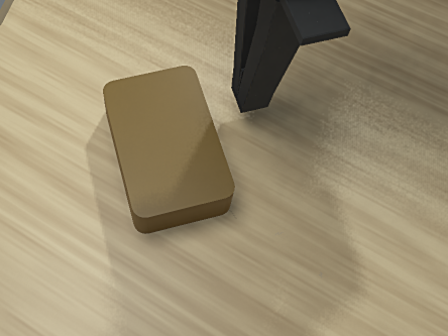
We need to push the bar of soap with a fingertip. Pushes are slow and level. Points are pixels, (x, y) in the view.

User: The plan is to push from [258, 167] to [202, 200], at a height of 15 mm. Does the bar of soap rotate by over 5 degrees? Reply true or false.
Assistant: true
